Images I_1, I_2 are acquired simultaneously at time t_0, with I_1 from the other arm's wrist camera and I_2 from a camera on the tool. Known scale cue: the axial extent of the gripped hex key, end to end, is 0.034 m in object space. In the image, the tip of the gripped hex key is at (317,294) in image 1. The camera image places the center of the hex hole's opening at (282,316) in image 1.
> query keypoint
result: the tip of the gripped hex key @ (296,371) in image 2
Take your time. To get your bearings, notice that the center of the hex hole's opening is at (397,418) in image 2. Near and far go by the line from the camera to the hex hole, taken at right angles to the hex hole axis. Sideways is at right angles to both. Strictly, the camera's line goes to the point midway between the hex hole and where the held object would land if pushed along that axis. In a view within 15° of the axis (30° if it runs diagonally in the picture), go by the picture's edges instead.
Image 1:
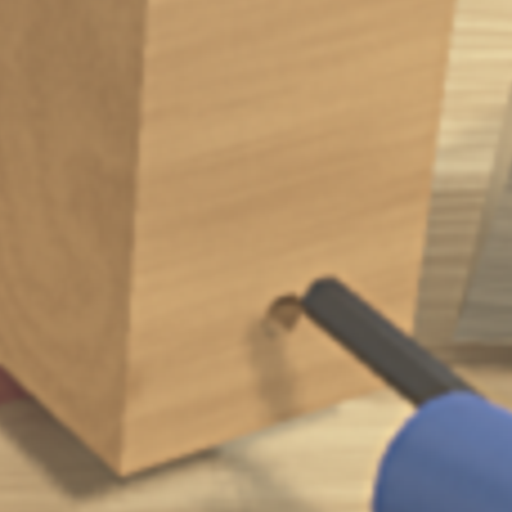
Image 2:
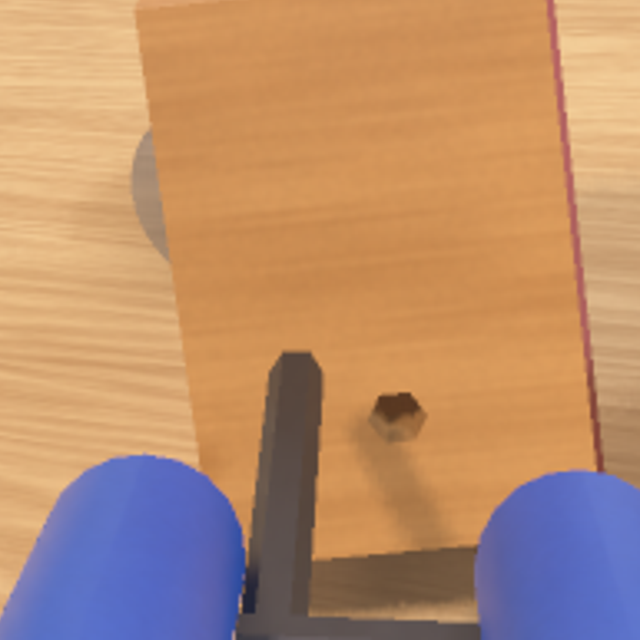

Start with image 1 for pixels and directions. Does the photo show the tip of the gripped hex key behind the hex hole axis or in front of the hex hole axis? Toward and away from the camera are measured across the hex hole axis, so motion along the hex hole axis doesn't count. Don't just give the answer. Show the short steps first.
Image 1: tip at (317,294), hex hole at (282,316)
Image 2: tip at (296,371), hex hole at (397,418)
Let g be the gap along the axis, d the offset away from image 1's camera, and s the offset downward in image 1
s ≈ -3.0 mm
In image 1 it looks 1.1 mm out along the axis: 0.74 g + 0.67 d + 0.01 s = 1.1
In image 2 it looks -7.0 mm across the axis (right is positive): 0.8 d - 0.6 s = -7.0
Solving: g = 11.5 mm, d = -11.0 mm
Answer: In front
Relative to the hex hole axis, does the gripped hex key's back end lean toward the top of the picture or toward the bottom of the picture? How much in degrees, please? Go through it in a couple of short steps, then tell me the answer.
Tip at (317,294)
10 mm back along its center line: (398,360)
If it were straight, that would be at (399,356)
The difference has a component of 4.0 px toward the bottom of the picture
At about 13.81 px/mm, that's 4.0 / 13.81 = 0.3 mm
Its back end leans asin(0.3 / 10) = 2° that way, so its tip points toward the top of the picture
Answer: Down, 2 deg
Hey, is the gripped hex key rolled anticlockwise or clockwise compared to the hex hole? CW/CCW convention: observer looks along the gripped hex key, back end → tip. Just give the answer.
Clockwise
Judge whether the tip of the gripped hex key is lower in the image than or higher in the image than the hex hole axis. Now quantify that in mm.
Higher, 3.0 mm
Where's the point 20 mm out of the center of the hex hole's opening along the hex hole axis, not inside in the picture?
(435,435)
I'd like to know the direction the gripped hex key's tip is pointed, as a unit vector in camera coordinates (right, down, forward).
[-0.51, -0.55, 0.66]
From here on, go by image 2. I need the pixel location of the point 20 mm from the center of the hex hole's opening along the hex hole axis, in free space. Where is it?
(397,557)
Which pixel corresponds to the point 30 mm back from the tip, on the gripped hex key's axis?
(273,625)
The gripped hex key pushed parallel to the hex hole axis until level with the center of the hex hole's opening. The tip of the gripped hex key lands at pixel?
(303,305)
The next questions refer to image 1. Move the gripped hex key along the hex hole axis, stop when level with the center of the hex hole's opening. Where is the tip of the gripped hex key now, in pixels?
(232,230)
